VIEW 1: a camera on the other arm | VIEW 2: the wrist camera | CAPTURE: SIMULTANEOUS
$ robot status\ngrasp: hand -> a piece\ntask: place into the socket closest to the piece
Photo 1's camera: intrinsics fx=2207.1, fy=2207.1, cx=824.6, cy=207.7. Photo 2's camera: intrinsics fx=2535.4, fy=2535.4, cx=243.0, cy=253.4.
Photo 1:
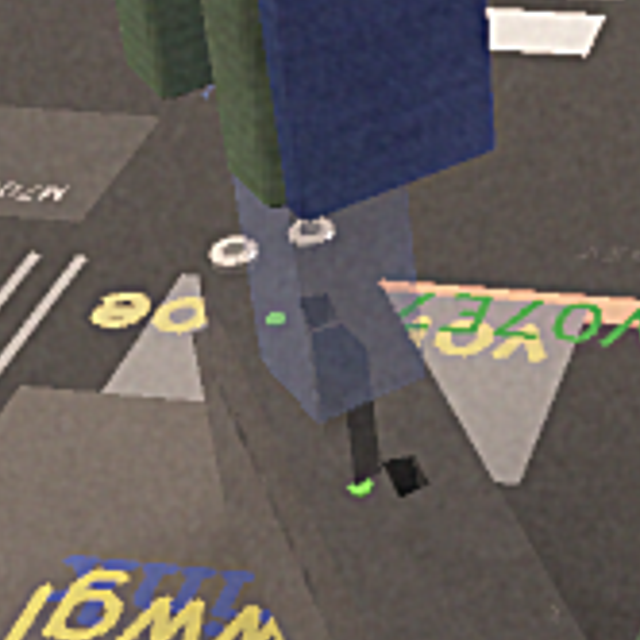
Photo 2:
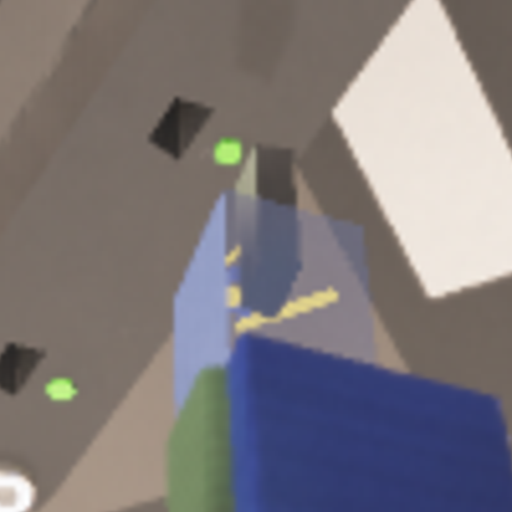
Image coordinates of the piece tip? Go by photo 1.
[356, 466]

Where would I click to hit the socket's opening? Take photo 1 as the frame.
[406, 474]

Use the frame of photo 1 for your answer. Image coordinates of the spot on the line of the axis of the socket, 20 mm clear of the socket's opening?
[386, 307]

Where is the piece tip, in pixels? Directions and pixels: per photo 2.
[262, 169]

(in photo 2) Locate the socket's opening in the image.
[179, 127]

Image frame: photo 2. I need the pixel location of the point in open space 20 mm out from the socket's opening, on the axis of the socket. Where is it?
[184, 290]

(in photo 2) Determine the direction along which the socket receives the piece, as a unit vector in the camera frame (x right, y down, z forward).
[-0.04, -0.61, 0.79]

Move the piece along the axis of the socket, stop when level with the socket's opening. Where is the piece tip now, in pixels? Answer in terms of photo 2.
[259, 125]

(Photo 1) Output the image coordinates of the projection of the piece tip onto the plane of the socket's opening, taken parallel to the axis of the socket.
[362, 513]

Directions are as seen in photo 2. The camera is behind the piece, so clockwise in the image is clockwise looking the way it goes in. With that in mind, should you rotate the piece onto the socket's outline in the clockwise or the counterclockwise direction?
Rotate it in the clockwise direction.

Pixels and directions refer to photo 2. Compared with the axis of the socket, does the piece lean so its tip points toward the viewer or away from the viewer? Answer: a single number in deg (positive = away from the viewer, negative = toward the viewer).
0

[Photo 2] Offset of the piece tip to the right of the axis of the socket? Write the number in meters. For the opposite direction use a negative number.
0.0061

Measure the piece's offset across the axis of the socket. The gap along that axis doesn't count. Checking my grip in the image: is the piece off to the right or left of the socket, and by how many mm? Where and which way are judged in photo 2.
Right, 6.1 mm

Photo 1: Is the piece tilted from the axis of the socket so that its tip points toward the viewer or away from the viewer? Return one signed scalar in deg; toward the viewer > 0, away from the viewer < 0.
1
